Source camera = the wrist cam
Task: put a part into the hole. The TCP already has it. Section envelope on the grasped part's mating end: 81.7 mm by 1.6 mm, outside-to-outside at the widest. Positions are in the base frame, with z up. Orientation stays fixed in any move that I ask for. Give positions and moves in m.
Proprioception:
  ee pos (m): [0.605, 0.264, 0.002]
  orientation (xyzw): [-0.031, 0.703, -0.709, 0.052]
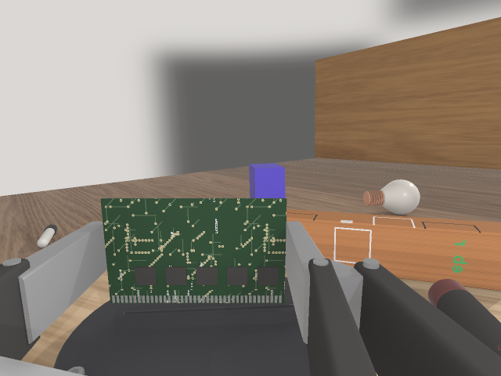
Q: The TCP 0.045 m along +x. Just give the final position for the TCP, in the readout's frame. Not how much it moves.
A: [0.650, 0.264, 0.002]

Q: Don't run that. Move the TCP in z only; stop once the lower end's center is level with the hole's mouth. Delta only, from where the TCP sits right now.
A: [0.000, 0.000, -0.004]
